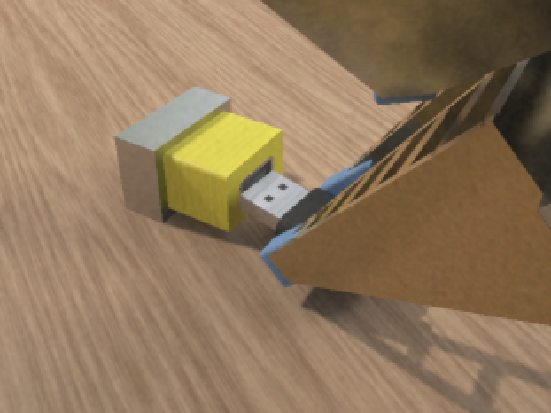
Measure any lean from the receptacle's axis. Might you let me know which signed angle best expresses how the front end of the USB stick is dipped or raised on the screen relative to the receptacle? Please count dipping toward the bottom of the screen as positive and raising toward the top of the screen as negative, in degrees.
-9°
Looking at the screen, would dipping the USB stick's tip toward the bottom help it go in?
Yes
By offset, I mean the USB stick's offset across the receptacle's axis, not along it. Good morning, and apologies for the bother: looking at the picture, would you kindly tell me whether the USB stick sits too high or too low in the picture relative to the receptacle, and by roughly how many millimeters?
Too low, by 2.2 mm
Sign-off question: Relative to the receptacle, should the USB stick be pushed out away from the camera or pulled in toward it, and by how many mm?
Out away from the camera, 3.4 mm
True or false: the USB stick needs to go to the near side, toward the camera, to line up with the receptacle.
False
